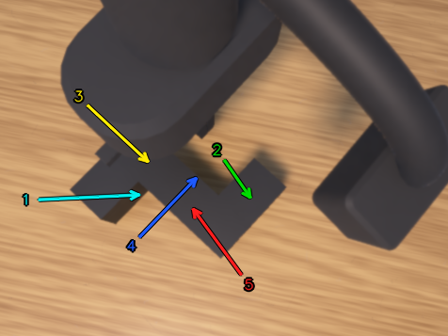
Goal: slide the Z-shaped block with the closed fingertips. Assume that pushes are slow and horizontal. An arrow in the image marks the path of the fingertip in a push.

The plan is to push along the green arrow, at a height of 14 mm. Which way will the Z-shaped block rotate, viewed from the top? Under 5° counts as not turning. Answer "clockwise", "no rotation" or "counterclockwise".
clockwise
